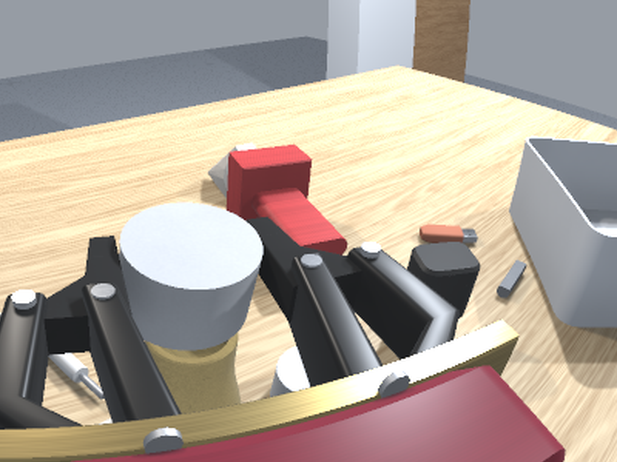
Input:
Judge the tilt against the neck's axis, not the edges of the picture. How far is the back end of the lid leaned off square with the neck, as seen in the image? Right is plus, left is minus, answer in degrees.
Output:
4.6°

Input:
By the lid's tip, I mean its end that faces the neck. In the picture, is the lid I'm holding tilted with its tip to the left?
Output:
Yes

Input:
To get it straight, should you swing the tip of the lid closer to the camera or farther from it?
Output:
closer

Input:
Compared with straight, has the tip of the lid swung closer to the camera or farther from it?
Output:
farther

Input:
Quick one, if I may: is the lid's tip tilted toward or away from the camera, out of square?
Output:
Away

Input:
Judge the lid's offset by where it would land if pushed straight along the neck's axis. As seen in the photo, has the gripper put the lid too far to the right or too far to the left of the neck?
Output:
It has put it too far to the left.

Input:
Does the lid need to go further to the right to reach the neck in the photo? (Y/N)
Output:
Y

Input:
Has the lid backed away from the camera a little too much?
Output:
No

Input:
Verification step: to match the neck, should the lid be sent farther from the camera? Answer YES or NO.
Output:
YES
